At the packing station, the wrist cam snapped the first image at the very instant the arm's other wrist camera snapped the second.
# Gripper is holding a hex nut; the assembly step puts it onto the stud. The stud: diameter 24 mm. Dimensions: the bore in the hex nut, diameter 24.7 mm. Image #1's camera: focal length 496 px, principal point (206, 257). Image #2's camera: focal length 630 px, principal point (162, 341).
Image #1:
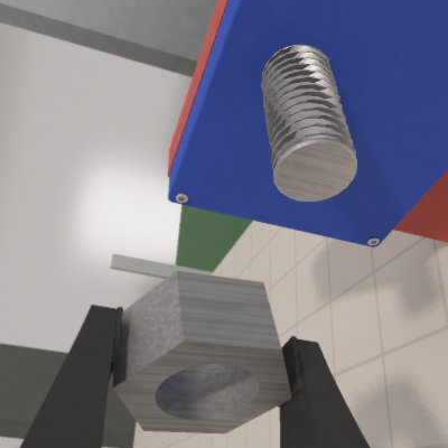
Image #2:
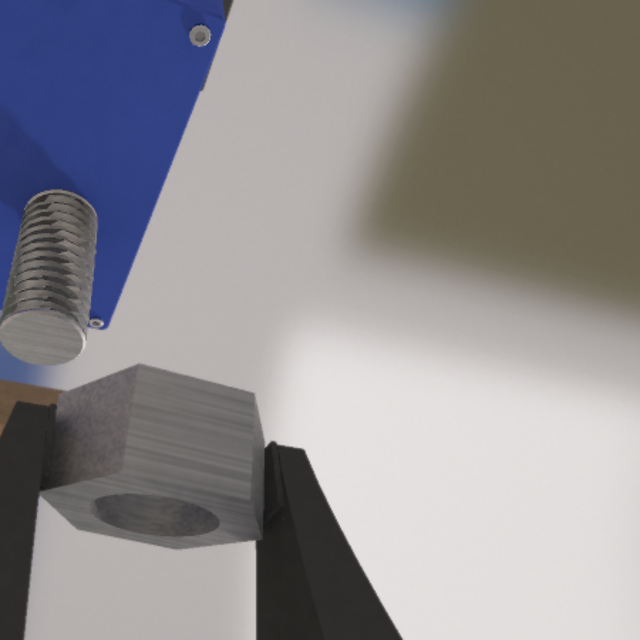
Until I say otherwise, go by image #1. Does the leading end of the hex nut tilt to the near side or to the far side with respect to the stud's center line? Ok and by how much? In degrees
far side, 5.5 degrees
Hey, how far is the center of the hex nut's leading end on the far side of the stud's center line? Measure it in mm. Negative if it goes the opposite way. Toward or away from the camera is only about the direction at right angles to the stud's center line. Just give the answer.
15.6
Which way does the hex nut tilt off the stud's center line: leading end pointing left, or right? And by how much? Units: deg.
left, 7.4 degrees
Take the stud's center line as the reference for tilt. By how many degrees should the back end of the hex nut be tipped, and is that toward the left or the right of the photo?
7.4°, toward the left.
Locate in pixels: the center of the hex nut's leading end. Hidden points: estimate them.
(198, 325)
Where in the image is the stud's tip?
(315, 173)
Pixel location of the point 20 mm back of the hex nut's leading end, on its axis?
(207, 392)
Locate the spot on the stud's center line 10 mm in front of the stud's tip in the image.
(320, 199)
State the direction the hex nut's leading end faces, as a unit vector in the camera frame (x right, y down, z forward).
[-0.12, -0.70, 0.71]
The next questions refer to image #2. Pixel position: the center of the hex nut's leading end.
(165, 418)
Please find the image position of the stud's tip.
(42, 341)
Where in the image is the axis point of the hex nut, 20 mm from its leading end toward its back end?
(153, 514)
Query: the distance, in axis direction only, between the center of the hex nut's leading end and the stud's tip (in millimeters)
36.7 mm
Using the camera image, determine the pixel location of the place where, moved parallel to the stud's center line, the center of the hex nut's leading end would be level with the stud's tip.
(165, 288)
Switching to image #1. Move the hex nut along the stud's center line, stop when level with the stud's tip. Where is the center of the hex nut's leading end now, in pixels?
(199, 223)
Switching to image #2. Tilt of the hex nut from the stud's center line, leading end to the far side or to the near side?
near side
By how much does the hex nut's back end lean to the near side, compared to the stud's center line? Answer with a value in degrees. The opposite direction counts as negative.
-7.2
